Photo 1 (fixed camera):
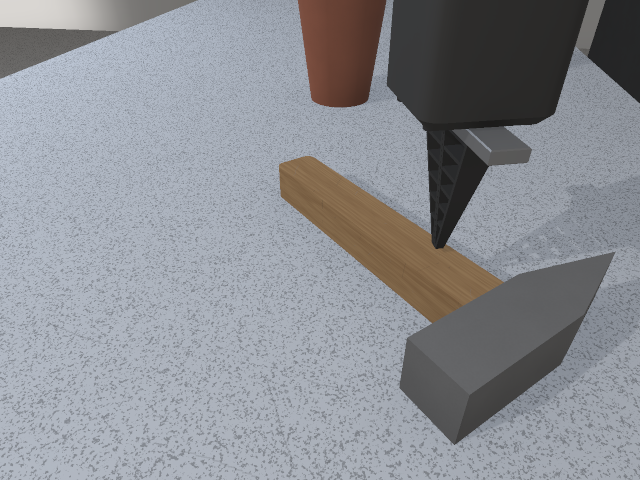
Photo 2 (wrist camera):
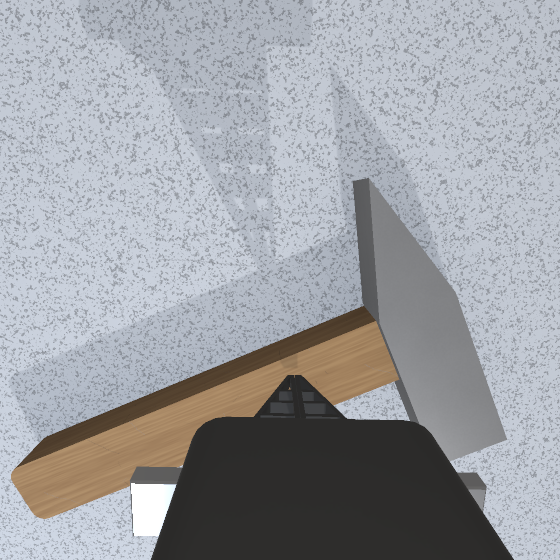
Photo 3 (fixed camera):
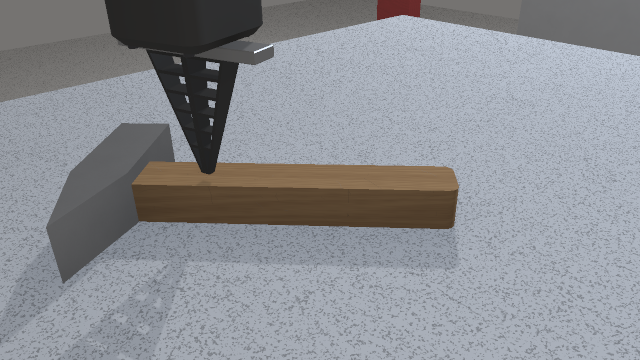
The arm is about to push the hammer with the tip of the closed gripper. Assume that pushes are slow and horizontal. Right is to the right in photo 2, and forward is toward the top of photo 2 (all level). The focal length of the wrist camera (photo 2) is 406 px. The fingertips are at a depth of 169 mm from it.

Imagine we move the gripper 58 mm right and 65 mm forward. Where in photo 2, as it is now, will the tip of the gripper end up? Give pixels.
[447, 221]

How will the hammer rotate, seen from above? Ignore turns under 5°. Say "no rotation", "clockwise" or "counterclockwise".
clockwise

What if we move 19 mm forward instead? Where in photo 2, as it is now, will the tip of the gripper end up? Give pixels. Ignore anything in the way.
[294, 336]

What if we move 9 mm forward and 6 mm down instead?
[293, 354]
